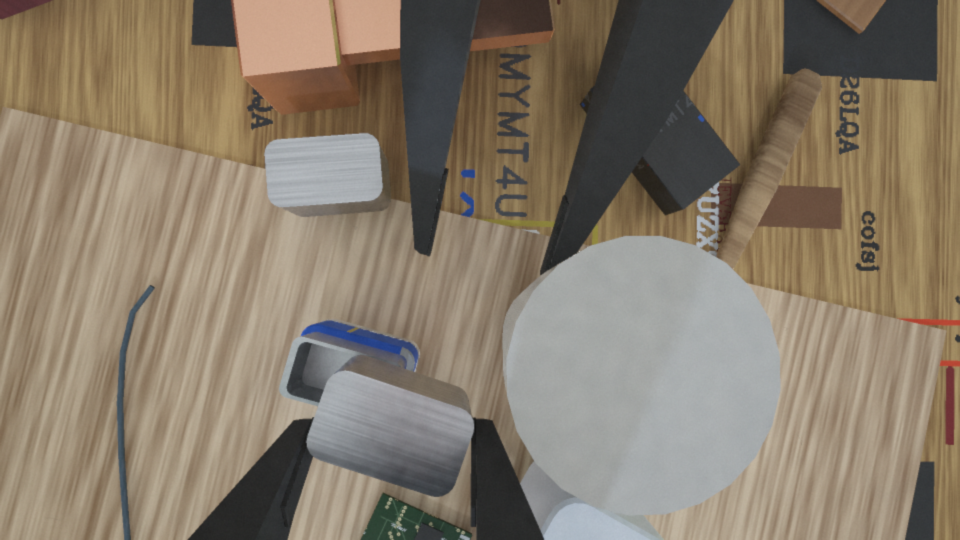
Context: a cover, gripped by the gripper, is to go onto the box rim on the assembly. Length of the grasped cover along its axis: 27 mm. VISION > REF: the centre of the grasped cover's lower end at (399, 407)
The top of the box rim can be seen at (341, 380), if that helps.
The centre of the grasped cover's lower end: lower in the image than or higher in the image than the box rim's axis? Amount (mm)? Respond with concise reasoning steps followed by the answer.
Leading end at (399, 407), box rim at (341, 380)
Gap along the axis ≈ 3.9 mm
Pushed straight on, it lands at (400, 404)
Its miss has a component of 25.3 px toward the bottom of the picture
Scale that way ≈ 3.47 px/mm
Offset = 25.3 / 3.47 = 7.3 mm
So: lower, 7.3 mm

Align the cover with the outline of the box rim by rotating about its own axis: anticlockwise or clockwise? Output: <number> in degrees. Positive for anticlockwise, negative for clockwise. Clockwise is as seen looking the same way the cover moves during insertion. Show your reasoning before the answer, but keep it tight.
Across its leading end, its midline runs from (337, 387) to (460, 427)
Matched to the box rim, that would run from (336, 390) to (461, 424)
So it's rolled about 3° clockwise
So: 3

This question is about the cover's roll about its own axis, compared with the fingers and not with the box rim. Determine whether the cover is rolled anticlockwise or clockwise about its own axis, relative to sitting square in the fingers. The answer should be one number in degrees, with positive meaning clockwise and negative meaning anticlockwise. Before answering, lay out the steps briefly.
Across its leading end, its midline runs from (337, 387) to (460, 427)
Square in the fingers, that would run from (333, 408) to (463, 406)
So it's rolled about 19° clockwise
So: 19

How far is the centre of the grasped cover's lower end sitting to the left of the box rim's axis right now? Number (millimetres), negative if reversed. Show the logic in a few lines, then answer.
Leading end at (399, 407), box rim at (341, 380)
Gap along the axis ≈ 3.9 mm
Pushed straight on, it lands at (400, 404)
Its miss has a component of 59.7 px to the right
Scale that way ≈ 3.48 px/mm
Offset = 59.7 / 3.48 = 17.2 mm
So: -17.2

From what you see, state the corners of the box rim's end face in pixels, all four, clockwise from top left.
(294, 334), (404, 365), (387, 425), (276, 395)

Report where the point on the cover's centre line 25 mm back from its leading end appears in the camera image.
(391, 431)

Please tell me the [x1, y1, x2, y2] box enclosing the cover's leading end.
[324, 350, 473, 464]

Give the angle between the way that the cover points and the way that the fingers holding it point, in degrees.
28 degrees

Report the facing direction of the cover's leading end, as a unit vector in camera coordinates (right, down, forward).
[-0.07, 0.01, 1.00]

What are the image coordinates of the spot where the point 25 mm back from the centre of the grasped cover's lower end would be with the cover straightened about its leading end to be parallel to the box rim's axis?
(389, 429)
